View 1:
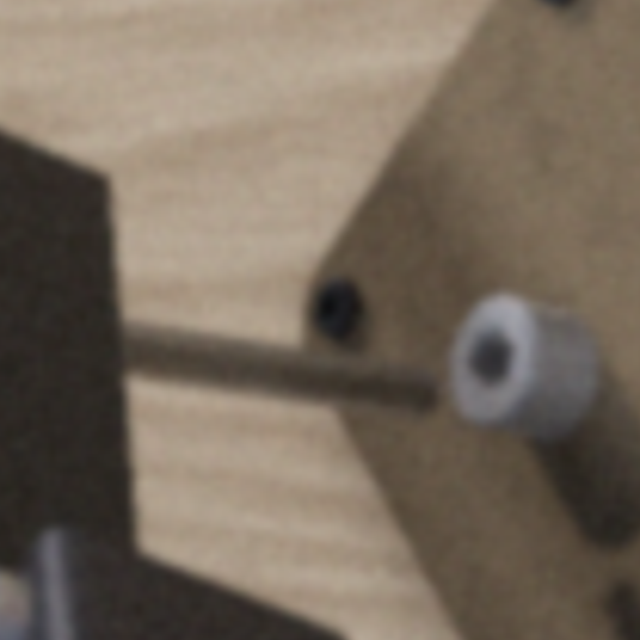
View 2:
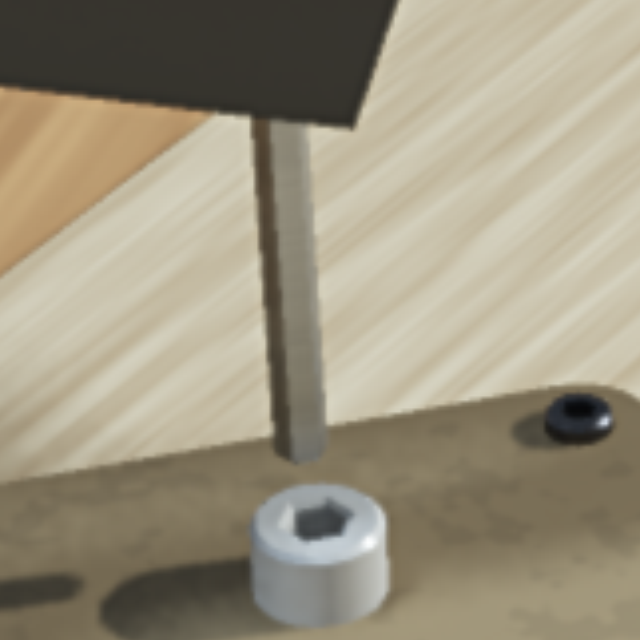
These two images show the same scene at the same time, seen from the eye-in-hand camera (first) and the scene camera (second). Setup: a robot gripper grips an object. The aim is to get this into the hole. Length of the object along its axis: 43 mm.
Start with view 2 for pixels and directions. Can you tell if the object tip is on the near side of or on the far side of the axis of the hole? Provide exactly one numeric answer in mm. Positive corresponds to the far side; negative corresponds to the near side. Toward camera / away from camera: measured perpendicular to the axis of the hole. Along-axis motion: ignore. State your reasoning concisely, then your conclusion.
View 2: tip at (301, 451), hole at (316, 519)
View 1: tip at (427, 395), hole at (490, 360)
Let g be the gap along the axis, d the offset away from view 2's camera, and s the offset to the right in view 2
s ≈ -0.7 mm
In view 2 it looks 4.2 mm out along the axis: 0.81 g + 0.59 d = 4.2
In view 1 it looks 2.9 mm across the axis (down is positive): 0.69 d - 0.72 s = 2.9
Solving: g = 2.7 mm, d = 3.5 mm
Final answer: 3.5
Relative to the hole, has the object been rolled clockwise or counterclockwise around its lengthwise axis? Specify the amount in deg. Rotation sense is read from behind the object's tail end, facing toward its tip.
Hard to tell from this view: somewhere between 8 degrees clockwise and 21 degrees counterclockwise. A closer look or another angle would help.
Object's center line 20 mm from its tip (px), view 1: (156, 353)
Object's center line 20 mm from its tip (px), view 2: (282, 166)
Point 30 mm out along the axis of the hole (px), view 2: (292, 94)
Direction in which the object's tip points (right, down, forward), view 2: [0.10, 0.82, 0.57]
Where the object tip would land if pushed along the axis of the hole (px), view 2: (303, 487)
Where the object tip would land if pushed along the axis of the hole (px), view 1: (461, 401)
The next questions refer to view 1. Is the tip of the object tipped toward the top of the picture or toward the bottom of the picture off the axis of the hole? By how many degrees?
Up, 2 degrees
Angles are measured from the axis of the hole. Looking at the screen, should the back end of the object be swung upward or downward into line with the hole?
upward
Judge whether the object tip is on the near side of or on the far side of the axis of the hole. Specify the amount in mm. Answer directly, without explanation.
Far side, 2.0 mm
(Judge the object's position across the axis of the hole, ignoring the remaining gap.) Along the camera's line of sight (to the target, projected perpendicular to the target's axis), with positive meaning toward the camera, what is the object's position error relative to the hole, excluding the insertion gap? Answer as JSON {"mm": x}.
{"mm": -2.0}
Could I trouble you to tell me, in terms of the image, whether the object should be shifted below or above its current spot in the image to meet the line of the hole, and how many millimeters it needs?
Above, 2.8 mm
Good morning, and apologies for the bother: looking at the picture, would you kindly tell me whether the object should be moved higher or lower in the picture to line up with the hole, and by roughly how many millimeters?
Higher, by 2.8 mm
